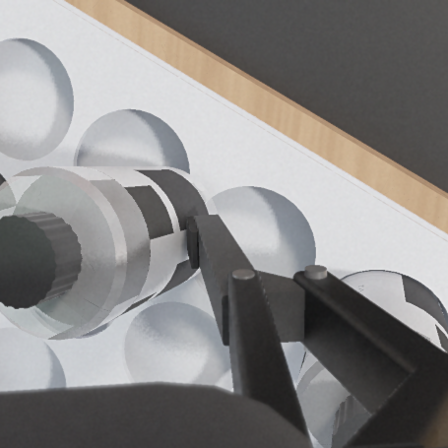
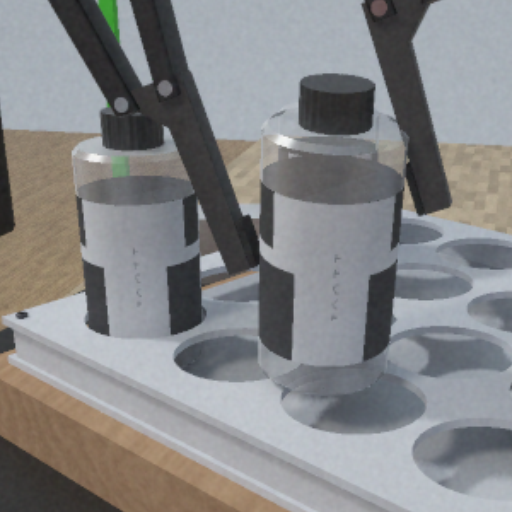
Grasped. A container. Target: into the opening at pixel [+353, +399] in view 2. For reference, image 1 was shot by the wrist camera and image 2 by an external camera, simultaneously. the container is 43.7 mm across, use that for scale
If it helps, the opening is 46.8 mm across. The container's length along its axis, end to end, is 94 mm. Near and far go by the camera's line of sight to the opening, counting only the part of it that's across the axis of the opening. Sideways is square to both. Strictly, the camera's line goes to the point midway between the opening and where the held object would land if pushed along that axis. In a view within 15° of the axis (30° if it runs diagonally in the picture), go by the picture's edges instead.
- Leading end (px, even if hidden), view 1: (163, 225)
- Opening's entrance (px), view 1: (129, 172)
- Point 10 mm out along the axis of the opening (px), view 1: (119, 176)
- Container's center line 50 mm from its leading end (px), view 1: (102, 241)
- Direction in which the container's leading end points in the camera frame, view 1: [0.38, -0.10, 0.92]
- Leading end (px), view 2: (322, 364)
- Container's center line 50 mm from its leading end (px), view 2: (329, 226)
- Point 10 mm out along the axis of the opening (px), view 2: (354, 370)
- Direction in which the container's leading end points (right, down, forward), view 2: [-0.04, 0.85, 0.52]
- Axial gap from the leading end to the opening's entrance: 2.4 mm
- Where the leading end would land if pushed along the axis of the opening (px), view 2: (322, 370)
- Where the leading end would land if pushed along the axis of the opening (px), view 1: (165, 224)
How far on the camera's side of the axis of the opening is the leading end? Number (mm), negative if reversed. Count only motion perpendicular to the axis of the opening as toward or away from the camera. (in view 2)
-21.0
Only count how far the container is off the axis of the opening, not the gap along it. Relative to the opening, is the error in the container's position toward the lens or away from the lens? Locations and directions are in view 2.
Away from the lens
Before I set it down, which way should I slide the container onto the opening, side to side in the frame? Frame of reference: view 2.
Right
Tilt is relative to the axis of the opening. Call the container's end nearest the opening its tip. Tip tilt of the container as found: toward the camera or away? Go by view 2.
As found, the tip is tilted 6° away from the camera.
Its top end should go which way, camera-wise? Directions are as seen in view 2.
Away from the camera.
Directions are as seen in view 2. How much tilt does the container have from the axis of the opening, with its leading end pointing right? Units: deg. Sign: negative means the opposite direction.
-2
